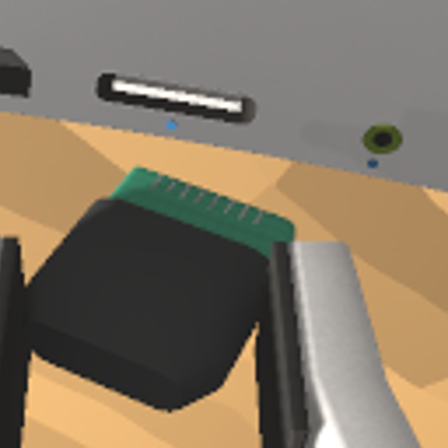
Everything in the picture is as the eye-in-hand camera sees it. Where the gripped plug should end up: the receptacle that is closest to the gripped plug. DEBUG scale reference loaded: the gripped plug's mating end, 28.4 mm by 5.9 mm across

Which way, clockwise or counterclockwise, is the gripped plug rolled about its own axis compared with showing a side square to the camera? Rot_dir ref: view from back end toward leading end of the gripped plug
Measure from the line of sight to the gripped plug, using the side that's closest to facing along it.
Counterclockwise
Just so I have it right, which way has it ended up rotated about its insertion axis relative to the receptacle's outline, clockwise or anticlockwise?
Anticlockwise
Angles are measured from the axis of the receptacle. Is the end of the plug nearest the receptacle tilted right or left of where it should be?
right
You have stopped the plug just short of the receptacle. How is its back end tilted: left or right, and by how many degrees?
Left, 21°
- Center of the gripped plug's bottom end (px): (211, 204)
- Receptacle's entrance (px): (176, 98)
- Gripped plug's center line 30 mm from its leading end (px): (121, 334)
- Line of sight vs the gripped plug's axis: 46°
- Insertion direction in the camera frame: [0.08, -0.79, 0.61]
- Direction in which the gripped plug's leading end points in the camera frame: [0.43, -0.68, 0.59]
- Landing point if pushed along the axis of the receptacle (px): (218, 106)
